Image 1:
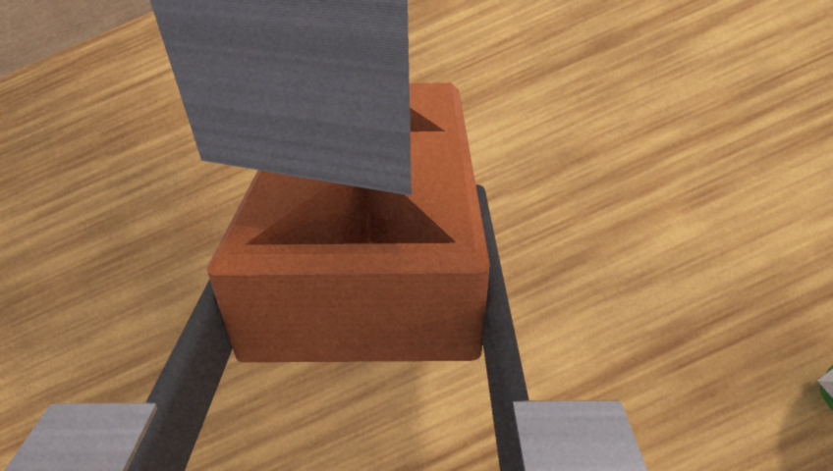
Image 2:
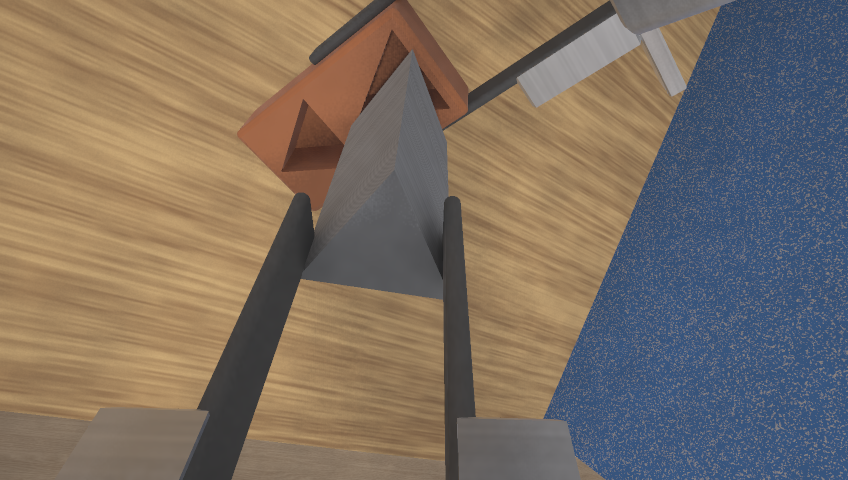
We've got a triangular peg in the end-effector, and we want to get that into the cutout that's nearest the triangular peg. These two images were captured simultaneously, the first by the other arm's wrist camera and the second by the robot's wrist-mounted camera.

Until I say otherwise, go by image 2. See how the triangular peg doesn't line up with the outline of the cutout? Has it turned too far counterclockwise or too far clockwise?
clockwise
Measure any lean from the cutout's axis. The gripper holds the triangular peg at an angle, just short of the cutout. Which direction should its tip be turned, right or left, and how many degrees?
Right, 2 degrees
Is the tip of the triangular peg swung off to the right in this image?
No.
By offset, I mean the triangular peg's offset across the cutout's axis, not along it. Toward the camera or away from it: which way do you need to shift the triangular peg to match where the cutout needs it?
Toward
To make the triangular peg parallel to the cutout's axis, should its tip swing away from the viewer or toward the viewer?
Toward
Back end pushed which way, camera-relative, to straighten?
Away from the camera.
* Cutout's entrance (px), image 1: (356, 210)
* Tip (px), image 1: (328, 144)
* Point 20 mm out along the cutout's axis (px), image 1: (345, 97)
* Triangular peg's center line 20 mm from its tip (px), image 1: (310, 10)
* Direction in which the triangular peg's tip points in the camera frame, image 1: [0.01, 0.77, 0.64]
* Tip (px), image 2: (403, 107)
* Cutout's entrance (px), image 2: (400, 86)
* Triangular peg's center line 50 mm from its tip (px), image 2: (392, 177)
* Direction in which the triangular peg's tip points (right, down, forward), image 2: [0.02, -0.56, 0.83]
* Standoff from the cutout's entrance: 12.6 mm
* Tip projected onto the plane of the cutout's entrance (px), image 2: (407, 92)
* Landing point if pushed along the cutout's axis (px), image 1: (337, 212)
